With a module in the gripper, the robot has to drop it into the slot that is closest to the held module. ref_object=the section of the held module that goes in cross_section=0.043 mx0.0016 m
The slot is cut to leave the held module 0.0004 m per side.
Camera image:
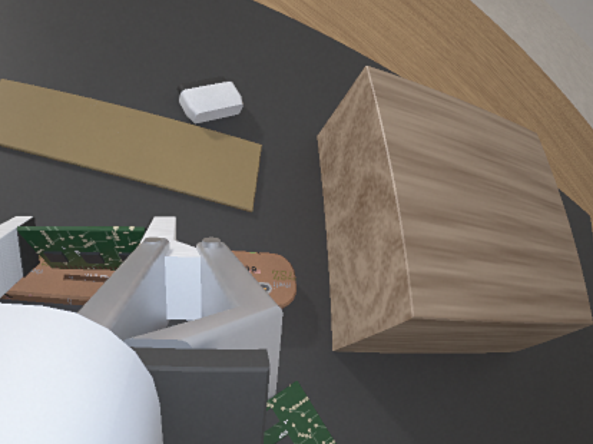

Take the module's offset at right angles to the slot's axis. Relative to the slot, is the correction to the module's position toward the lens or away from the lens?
Toward the lens
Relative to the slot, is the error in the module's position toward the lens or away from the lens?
Away from the lens
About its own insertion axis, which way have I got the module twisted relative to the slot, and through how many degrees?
Clockwise, through 2.3 degrees.
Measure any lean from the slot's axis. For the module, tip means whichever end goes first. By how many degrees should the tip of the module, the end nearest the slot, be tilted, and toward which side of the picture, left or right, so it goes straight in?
13.6° to the left
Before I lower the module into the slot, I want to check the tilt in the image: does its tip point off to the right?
Yes
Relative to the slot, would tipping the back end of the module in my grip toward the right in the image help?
Yes
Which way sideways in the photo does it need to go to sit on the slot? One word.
right
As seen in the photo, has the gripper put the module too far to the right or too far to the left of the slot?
It has put it too far to the left.
